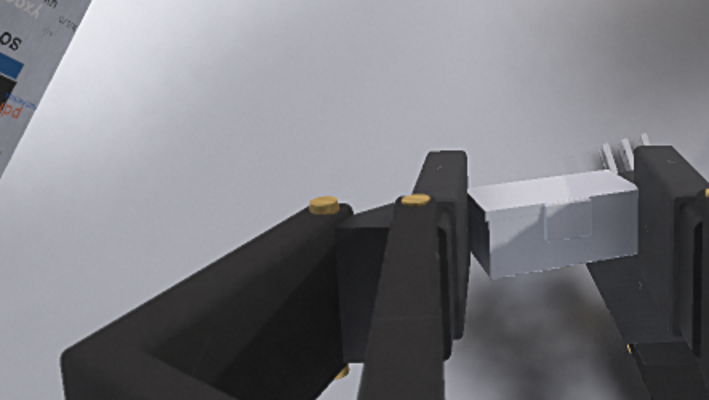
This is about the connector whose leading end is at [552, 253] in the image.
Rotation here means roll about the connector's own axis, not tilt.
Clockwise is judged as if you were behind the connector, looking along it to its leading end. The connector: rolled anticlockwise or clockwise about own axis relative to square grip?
anticlockwise
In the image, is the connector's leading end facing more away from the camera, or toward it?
away
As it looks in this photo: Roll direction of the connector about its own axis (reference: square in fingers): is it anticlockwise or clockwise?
anticlockwise
